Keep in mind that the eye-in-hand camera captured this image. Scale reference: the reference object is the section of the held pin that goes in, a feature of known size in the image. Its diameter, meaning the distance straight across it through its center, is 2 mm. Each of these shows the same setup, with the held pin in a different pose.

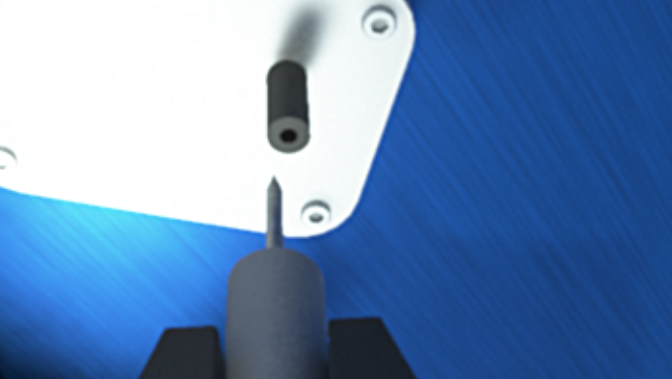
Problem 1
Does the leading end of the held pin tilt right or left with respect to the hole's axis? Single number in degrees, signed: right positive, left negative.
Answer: 0
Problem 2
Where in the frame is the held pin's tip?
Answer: [273, 174]
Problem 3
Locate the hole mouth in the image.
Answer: [288, 136]

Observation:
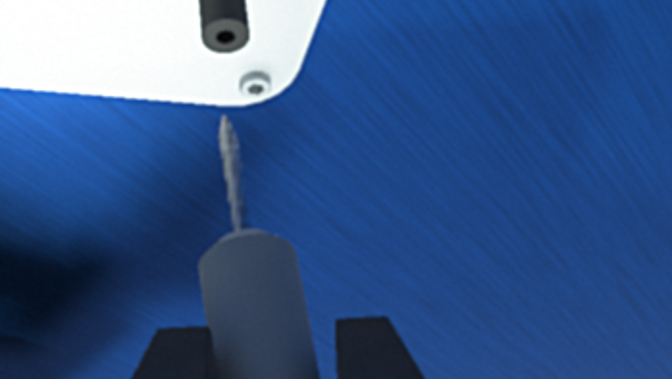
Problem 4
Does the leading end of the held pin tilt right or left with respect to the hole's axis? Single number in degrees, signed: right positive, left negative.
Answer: -3
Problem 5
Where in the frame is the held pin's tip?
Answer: [224, 115]
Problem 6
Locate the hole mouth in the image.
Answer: [225, 37]

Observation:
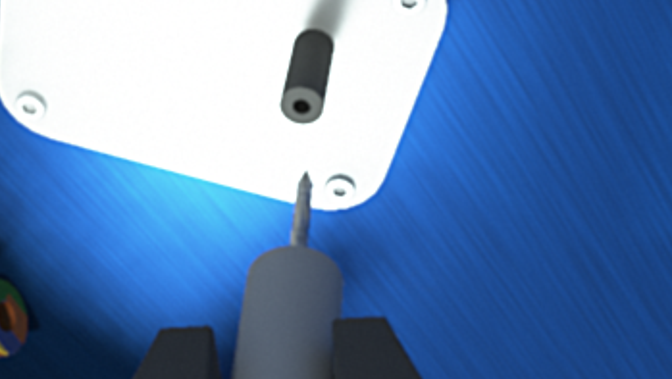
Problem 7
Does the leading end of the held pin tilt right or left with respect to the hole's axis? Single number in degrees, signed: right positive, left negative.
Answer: -3
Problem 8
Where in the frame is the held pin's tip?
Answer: [306, 168]
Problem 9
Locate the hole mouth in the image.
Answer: [301, 106]

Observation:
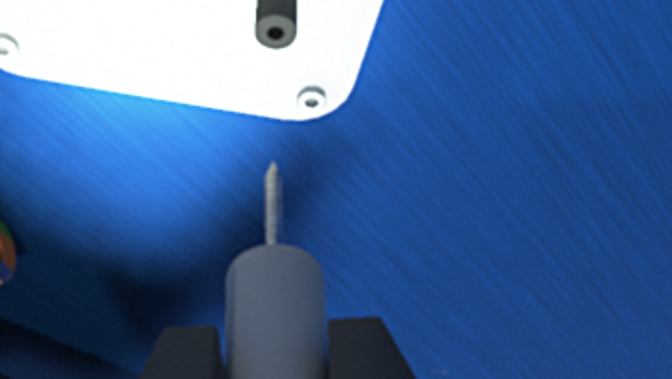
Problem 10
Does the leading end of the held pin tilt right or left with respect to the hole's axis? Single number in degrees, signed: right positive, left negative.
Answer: -2
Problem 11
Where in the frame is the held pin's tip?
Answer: [273, 163]
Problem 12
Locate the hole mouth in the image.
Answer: [275, 33]

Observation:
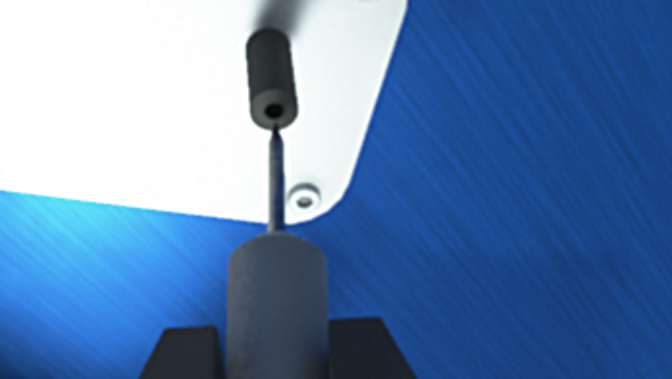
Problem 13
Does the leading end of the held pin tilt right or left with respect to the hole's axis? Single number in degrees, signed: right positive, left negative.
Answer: 4
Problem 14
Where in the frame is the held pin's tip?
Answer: [275, 123]
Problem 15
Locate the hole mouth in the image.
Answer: [274, 111]

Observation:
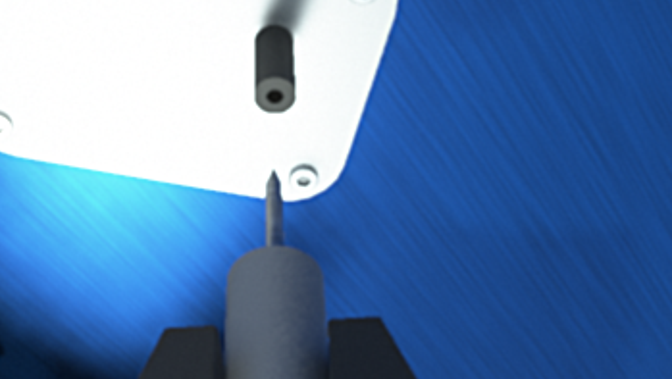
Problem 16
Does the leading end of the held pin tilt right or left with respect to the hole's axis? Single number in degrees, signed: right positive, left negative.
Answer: 0
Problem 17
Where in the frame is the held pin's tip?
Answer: [273, 168]
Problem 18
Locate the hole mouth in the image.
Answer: [274, 96]

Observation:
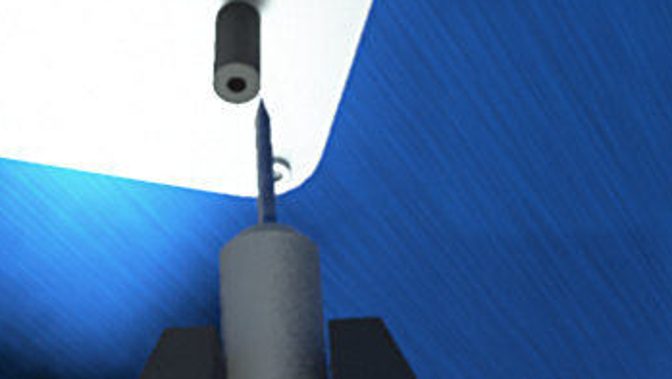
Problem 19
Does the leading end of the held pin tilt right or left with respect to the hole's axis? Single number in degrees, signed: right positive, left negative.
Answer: -2
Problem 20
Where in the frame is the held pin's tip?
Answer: [261, 96]
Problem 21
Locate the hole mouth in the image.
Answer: [236, 84]

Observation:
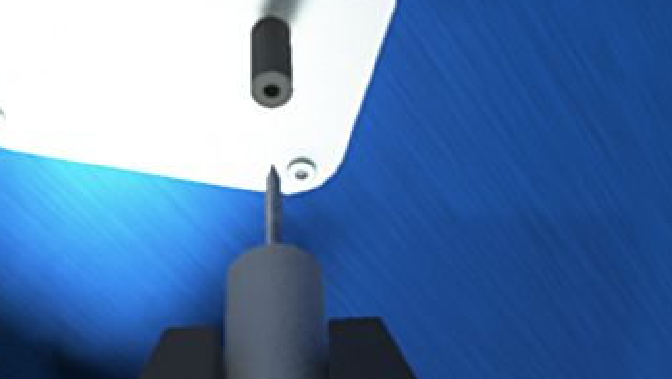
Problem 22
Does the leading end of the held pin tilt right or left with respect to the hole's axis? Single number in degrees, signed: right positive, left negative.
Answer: 0
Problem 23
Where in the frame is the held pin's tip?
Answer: [273, 163]
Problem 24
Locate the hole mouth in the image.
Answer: [271, 91]
